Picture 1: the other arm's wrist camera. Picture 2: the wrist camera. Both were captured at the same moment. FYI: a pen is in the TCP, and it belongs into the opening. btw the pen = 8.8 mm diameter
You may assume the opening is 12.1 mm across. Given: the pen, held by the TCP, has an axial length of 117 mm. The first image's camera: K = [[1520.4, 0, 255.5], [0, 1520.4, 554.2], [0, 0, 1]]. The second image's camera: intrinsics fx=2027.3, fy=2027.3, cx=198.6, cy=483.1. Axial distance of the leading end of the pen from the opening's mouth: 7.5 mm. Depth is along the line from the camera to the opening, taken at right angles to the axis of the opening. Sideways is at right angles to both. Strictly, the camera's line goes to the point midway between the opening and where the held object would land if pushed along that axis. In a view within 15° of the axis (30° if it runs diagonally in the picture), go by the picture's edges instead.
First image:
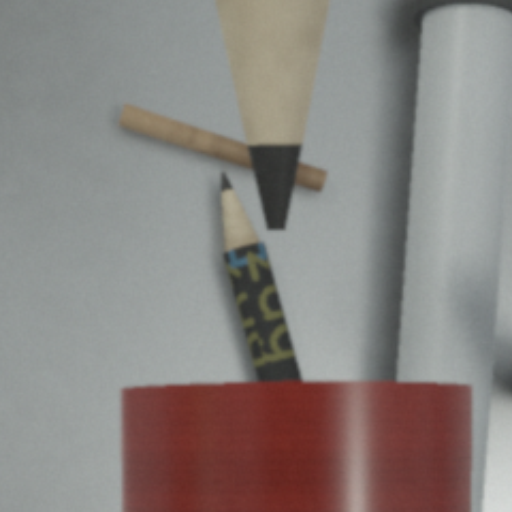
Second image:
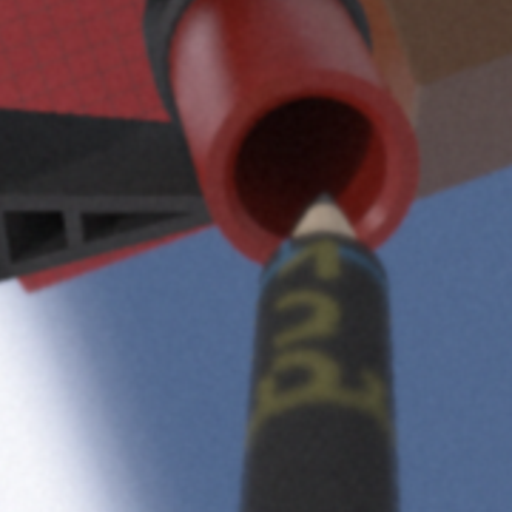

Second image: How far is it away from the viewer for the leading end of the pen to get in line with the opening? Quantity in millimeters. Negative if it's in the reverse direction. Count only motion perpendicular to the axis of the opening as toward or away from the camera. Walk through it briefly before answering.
The second image: leading end at (325, 200), opening at (312, 174)
The first image: leading end at (276, 230), opening at (295, 388)
Let g be the gap along the axis, d the offset away from the second image's camera, and s the offset to the right in the second image
s ≈ 0.1 mm
In the second image it looks 2.1 mm out along the axis: 0.39 g + 0.92 d = 2.1
In the first image it looks 7.5 mm out along the axis: 1.0 g - 0.01 d - 0.03 s = 7.5
Solving: g = 7.5 mm, d = -0.9 mm
Answer: 0.9
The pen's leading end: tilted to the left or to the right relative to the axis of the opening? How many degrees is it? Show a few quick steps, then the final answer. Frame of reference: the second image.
Leading end at (325, 200)
30 mm back along its center line: (321, 389)
If it were straight, that would be at (403, 384)
The difference has a component of 77.1 px to the left
At about 16.4 px/mm, that's 77.1 / 16.4 = 4.7 mm
Its rear end leans asin(4.7 / 30) = 9° that way, so its leading end points to the right
Answer: 9 degrees right
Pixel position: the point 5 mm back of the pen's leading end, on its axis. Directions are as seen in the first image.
(274, 121)
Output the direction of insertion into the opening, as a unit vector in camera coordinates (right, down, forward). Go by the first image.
[0.01, 1.00, 0.07]
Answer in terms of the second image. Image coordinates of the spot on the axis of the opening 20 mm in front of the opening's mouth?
(357, 280)
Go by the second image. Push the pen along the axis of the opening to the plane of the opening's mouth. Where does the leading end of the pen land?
(309, 164)
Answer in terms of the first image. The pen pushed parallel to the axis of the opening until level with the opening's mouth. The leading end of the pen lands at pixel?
(277, 388)
